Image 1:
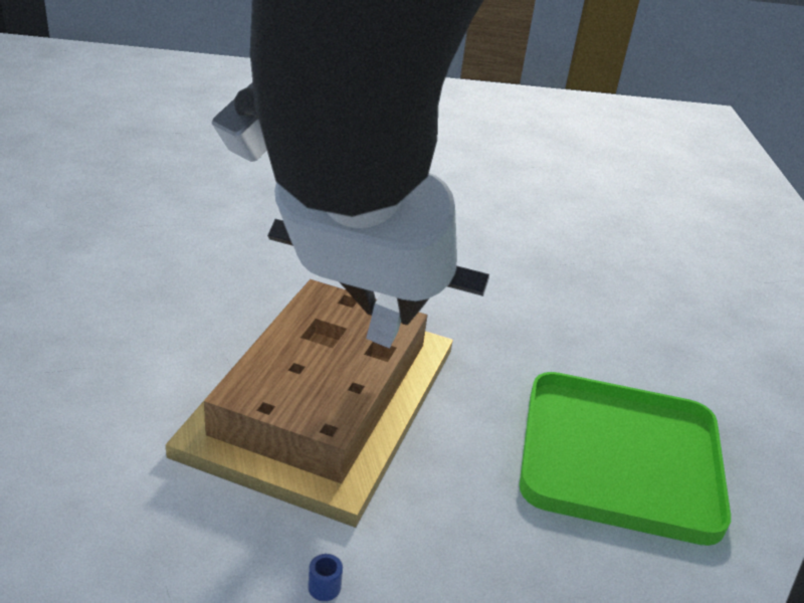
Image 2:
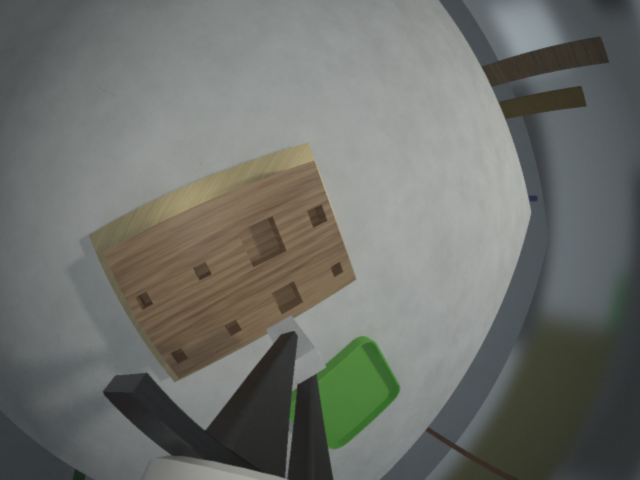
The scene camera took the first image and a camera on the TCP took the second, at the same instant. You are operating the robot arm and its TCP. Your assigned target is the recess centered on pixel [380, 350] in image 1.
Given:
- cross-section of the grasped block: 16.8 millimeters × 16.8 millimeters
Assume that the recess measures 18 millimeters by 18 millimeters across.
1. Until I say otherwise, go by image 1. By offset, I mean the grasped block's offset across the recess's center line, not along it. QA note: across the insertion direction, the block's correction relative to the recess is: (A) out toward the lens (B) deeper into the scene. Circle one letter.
B

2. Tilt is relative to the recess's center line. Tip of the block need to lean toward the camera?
Yes

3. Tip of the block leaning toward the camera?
No

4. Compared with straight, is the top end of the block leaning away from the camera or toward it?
Toward

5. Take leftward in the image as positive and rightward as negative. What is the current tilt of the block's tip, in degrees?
6°
